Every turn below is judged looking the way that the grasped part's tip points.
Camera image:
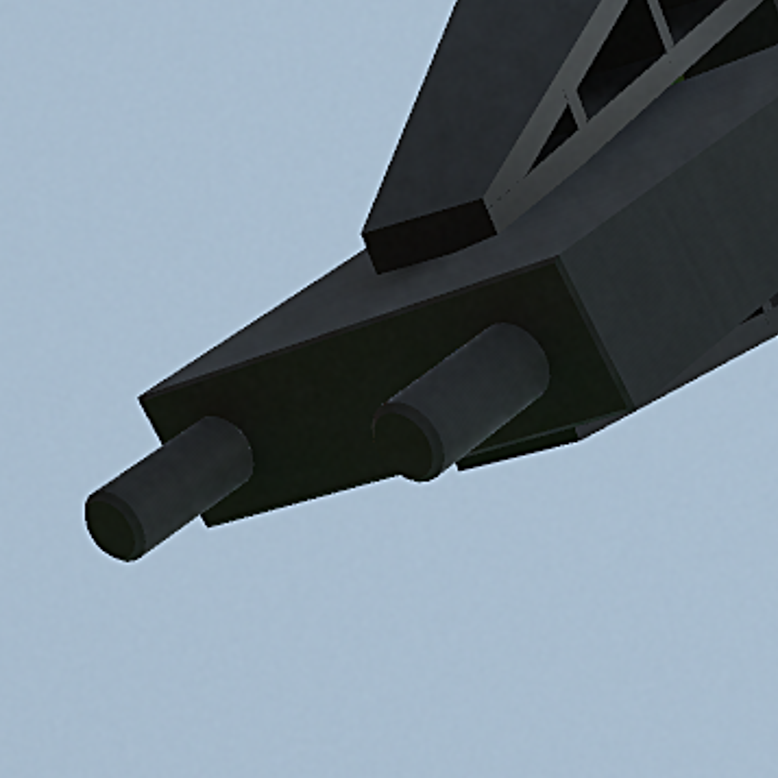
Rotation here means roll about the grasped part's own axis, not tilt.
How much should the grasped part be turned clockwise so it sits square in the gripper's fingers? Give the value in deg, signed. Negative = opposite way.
-7
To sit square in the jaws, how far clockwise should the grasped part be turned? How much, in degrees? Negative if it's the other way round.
-7
